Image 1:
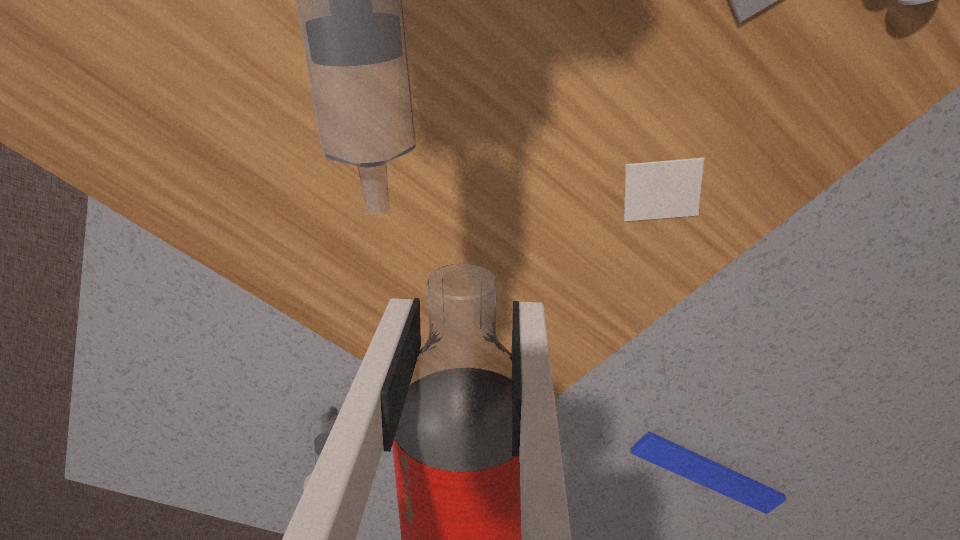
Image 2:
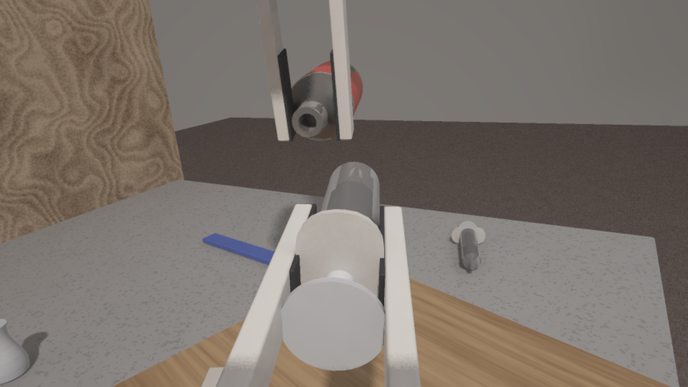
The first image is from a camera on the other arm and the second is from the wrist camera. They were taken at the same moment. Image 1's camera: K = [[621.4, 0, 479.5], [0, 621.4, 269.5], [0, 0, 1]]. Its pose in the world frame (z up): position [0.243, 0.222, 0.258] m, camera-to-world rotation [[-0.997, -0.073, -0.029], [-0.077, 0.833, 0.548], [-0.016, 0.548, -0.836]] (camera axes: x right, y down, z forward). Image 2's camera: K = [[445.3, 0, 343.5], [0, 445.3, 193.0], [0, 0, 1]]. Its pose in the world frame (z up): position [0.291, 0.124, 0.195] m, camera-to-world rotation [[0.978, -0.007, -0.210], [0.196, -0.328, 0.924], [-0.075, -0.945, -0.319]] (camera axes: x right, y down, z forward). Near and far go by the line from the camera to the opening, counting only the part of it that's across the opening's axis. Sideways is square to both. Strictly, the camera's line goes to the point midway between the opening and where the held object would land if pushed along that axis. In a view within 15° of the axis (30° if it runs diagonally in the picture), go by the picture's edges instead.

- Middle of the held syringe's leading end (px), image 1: (378, 209)
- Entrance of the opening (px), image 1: (461, 279)
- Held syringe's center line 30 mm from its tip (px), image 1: (356, 50)
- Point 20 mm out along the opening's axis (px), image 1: (460, 170)
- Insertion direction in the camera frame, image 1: [0.00, 0.86, 0.50]
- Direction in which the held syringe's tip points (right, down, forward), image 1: [0.04, 0.87, 0.50]
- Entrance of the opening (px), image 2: (307, 122)
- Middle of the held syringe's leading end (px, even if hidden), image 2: (356, 173)
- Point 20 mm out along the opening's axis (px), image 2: (295, 136)
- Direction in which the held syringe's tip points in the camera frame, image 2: [0.08, -0.38, 0.92]
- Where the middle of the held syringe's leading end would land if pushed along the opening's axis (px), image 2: (357, 169)
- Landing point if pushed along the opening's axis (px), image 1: (379, 229)
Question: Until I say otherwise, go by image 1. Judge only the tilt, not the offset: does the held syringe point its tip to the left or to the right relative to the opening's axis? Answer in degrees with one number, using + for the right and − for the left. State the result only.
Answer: 2.3
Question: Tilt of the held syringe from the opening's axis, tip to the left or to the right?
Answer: Right
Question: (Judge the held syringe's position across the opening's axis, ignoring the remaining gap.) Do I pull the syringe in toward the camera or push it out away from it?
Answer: Pull it in toward the camera, 21.2 mm.
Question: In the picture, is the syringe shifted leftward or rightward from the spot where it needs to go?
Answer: It's shifted leftward.
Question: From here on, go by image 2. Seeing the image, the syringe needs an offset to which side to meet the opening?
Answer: The left
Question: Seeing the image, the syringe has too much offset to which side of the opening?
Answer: The right
